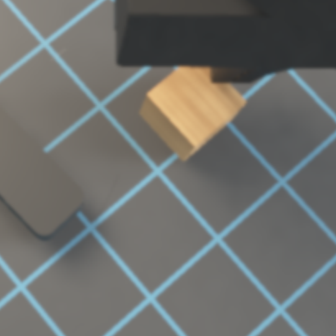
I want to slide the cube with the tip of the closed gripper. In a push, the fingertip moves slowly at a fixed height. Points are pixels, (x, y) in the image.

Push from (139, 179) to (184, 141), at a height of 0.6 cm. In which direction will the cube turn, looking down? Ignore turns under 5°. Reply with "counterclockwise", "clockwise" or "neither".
counterclockwise
